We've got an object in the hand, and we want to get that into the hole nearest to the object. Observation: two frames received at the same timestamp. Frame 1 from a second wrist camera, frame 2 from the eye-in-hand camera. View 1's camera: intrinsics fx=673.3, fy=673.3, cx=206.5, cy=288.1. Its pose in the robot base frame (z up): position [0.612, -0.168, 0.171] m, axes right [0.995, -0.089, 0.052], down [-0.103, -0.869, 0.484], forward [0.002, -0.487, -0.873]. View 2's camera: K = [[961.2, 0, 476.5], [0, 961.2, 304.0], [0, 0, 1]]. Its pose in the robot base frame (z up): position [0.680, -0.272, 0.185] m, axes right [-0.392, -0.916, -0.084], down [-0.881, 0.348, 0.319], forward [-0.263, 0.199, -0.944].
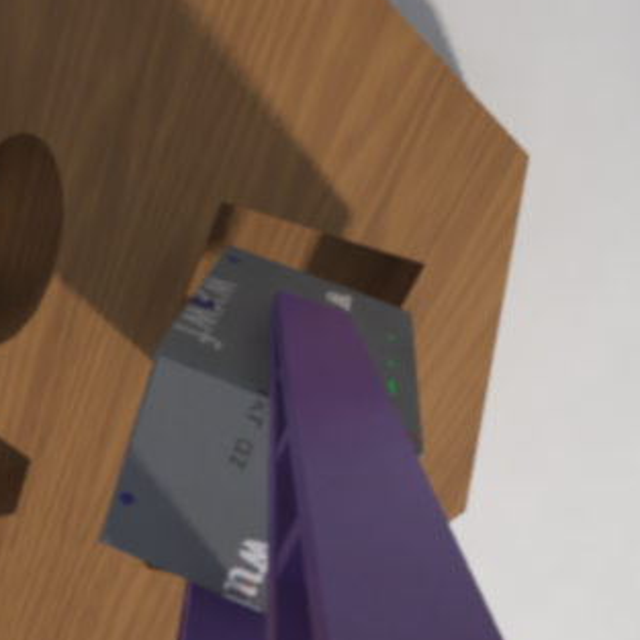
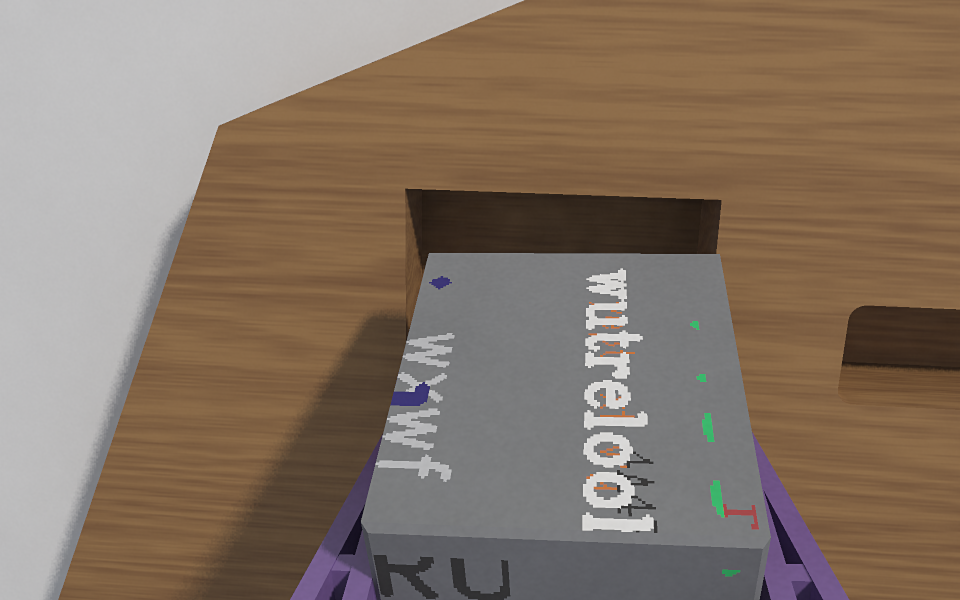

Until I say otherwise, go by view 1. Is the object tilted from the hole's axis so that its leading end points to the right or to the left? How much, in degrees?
14° right
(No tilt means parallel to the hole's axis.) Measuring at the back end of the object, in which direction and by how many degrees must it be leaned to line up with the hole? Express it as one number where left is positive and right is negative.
-14°
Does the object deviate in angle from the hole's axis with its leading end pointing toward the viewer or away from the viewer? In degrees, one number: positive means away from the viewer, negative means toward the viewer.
11
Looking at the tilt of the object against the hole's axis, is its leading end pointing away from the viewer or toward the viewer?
Away
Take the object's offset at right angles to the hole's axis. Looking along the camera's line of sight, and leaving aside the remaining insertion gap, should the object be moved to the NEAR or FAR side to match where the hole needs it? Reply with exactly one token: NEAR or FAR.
NEAR
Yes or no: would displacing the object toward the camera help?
Yes
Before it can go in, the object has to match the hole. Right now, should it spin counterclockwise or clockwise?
clockwise
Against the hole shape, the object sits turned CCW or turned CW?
CCW
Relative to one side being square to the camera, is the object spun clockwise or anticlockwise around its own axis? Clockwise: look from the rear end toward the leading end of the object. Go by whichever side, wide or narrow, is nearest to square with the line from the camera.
Clockwise
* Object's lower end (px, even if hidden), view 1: (287, 355)
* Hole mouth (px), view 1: (284, 324)
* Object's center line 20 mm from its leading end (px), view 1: (273, 402)
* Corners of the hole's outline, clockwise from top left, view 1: (221, 201), (425, 264), (336, 425), (154, 381)
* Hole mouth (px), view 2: (554, 341)
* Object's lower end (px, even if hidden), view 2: (572, 360)
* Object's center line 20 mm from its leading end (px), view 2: (569, 457)
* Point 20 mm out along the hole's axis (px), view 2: (553, 392)
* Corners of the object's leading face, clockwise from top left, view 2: (435, 254), (713, 255), (692, 454), (455, 447)
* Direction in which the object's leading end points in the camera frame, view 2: [0.10, -0.60, 0.80]
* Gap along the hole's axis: 8.4 mm
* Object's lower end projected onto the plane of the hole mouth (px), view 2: (571, 341)
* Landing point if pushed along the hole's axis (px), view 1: (281, 334)
